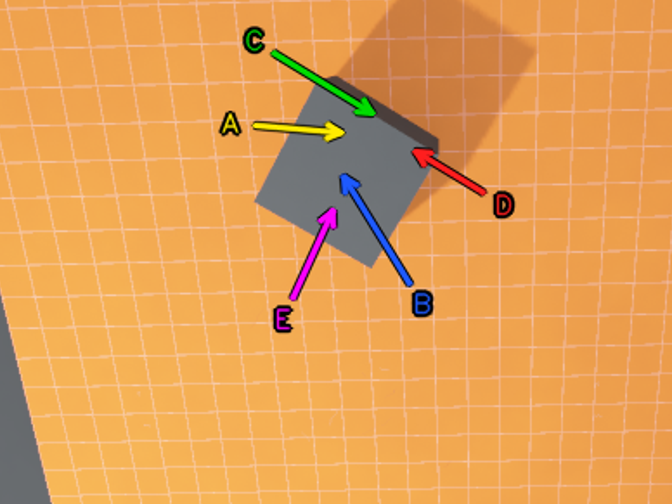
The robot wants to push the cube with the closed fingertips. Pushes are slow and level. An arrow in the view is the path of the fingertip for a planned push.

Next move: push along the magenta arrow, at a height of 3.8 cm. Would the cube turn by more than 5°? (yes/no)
no

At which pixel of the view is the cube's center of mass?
(352, 168)

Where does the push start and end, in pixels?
From (292, 297) to (332, 211)
